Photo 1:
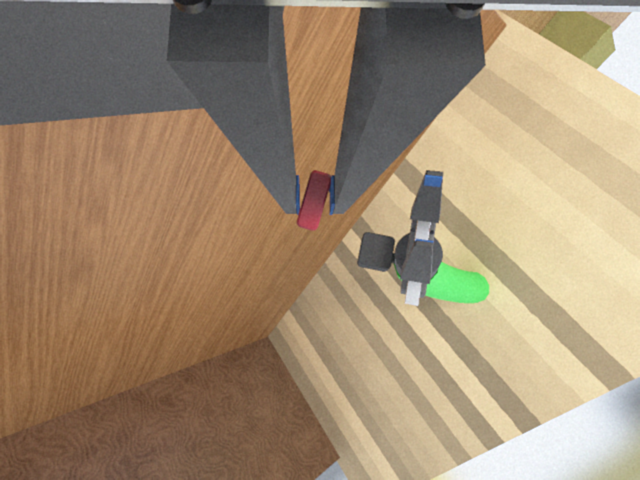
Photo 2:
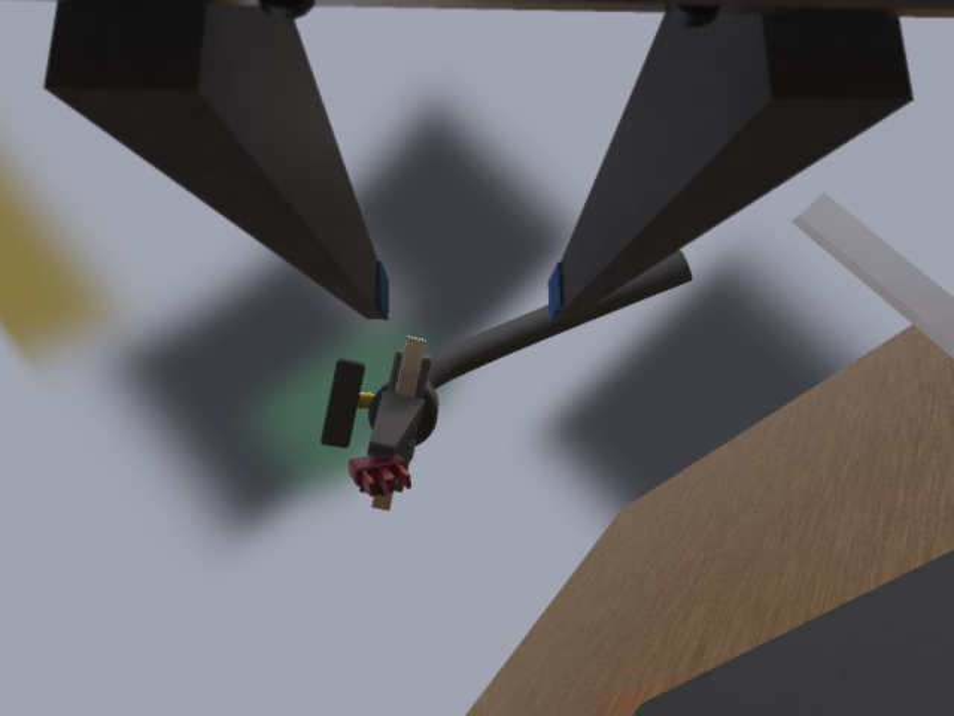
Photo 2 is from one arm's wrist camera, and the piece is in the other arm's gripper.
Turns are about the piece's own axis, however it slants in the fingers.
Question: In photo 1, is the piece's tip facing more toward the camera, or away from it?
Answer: away

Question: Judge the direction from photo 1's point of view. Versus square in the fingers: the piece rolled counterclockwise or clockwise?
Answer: clockwise
